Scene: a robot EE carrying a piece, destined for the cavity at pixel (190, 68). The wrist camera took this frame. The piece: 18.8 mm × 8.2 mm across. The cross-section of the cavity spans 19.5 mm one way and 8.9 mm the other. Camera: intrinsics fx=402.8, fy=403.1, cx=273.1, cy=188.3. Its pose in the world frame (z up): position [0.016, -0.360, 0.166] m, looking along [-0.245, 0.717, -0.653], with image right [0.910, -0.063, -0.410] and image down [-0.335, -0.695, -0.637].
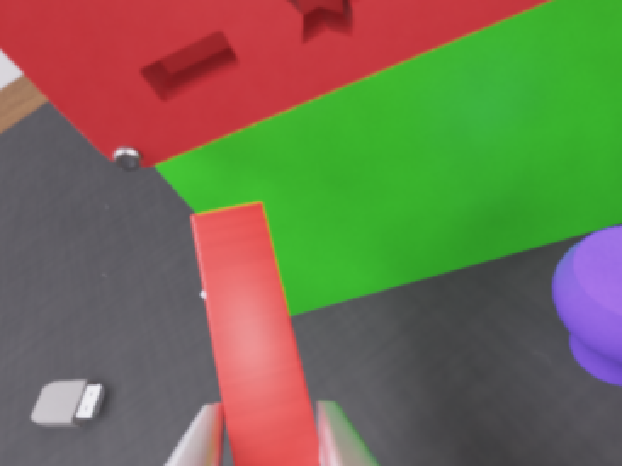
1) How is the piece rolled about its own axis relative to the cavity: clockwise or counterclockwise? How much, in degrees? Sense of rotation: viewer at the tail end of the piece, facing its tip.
Clockwise, 25°
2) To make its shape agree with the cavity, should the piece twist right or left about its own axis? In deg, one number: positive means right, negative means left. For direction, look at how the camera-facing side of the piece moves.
-25
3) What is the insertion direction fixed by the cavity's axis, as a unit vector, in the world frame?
[0.00, 1.00, 0.00]
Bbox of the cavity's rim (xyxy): [137, 28, 242, 103]
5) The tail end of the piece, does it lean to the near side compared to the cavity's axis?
No
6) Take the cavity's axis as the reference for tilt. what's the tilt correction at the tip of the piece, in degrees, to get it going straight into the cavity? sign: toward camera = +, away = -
-24°
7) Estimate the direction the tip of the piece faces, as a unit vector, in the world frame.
[0.01, 0.89, 0.46]
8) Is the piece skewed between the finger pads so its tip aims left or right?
Left
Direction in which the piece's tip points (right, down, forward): [-0.23, -0.91, 0.34]
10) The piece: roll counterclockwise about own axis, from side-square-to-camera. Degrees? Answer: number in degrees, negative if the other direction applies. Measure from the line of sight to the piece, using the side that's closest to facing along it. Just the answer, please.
-2
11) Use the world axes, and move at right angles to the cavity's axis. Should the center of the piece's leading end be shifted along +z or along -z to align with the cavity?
+z
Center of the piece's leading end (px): (227, 213)
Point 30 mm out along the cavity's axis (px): (173, 163)
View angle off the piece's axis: 72°
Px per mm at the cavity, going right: 5.0
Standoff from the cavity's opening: 3.4 mm
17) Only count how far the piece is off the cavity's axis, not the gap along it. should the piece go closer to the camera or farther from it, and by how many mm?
closer to the camera, 39.2 mm
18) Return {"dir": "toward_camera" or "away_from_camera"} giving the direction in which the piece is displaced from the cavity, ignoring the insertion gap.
{"dir": "away_from_camera"}
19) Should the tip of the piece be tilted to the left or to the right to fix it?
The tip should be tilted to the right.
